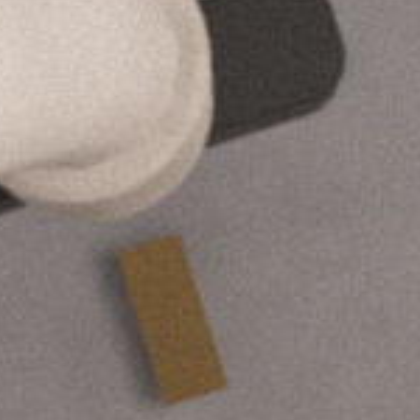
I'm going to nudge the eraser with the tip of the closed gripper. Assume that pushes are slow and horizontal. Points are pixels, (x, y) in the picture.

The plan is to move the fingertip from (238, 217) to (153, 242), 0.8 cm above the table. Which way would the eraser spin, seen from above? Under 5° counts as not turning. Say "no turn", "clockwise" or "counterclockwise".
counterclockwise
